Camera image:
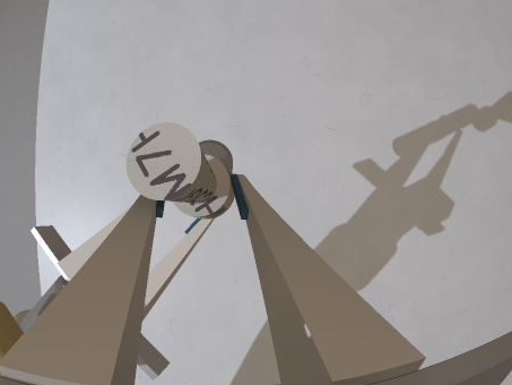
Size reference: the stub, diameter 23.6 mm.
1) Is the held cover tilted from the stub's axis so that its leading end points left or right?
right

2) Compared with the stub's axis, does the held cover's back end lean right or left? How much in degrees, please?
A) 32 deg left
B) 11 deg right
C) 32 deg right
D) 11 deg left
D

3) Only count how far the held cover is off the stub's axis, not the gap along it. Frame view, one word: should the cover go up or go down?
up

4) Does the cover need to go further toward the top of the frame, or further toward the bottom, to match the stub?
Further toward the top
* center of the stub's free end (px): [209, 161]
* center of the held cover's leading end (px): [207, 190]
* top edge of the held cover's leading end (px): [206, 162]
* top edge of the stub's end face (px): [209, 142]
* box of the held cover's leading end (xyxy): [179, 162, 235, 219]
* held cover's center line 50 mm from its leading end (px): [171, 166]
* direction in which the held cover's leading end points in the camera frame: [0.27, 0.33, 0.90]
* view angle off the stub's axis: 15 deg
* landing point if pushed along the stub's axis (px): [207, 191]
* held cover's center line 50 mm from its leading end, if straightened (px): [199, 166]
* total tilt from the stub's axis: 11 deg
